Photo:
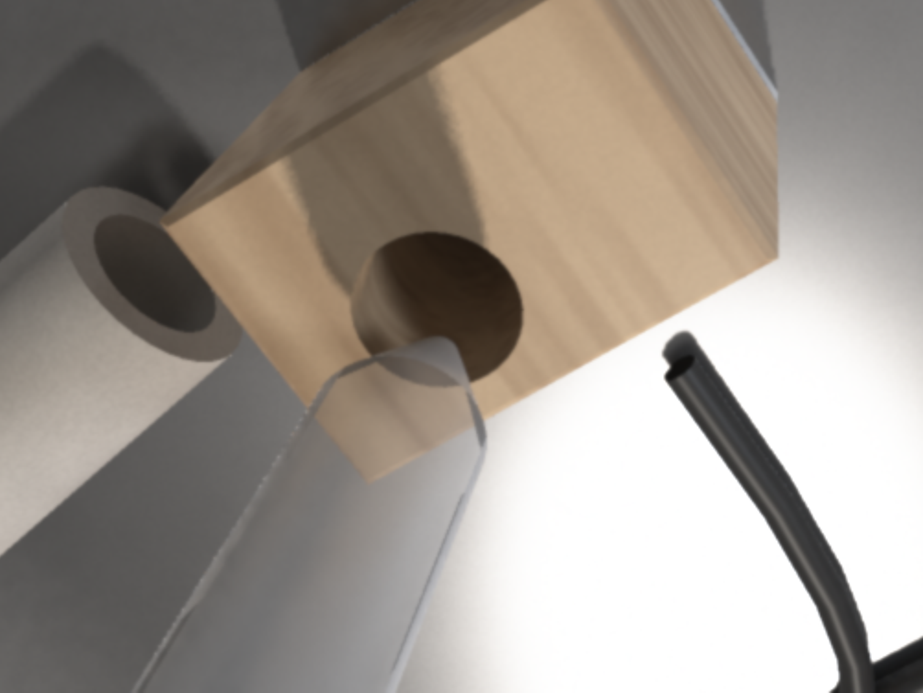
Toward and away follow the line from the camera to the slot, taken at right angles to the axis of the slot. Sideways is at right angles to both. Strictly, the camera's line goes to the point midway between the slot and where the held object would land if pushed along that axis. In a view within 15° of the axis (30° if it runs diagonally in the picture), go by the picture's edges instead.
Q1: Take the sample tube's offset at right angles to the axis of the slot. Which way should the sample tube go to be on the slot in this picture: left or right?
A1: left

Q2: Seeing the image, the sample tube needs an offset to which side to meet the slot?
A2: The left

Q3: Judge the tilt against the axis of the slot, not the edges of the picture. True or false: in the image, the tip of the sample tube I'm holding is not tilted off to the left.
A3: True

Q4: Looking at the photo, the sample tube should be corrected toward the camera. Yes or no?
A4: Yes
